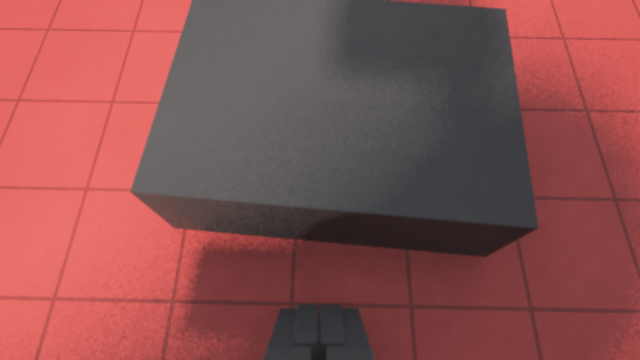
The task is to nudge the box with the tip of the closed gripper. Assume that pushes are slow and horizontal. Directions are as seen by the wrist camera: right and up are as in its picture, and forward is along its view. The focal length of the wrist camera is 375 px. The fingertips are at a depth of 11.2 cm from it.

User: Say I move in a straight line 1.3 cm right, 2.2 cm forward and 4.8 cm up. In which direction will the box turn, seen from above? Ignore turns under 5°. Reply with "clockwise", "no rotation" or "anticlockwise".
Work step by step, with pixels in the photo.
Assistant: The push goes from (319, 324) to (356, 164).
In the photo, it goes mostly up.
The center of mass is at (338, 119). Projected to the push's height, it's at (336, 133).
The push's line passes right of the center of mass.
Pushing up, right of the center of mass, turns it counterclockwise.
Answer: anticlockwise

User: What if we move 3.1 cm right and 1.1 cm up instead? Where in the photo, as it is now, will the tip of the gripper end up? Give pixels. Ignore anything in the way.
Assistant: (423, 287)

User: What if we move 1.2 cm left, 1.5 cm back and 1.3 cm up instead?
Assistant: (272, 297)
